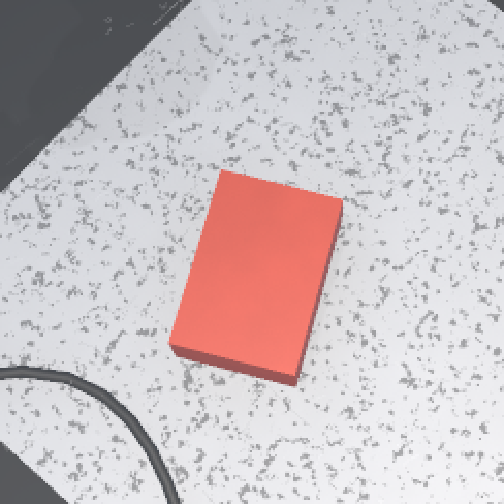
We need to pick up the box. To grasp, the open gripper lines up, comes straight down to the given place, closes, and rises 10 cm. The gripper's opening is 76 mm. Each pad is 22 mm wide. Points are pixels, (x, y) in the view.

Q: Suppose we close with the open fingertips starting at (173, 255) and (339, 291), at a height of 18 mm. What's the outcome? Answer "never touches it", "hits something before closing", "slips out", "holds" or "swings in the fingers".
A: holds
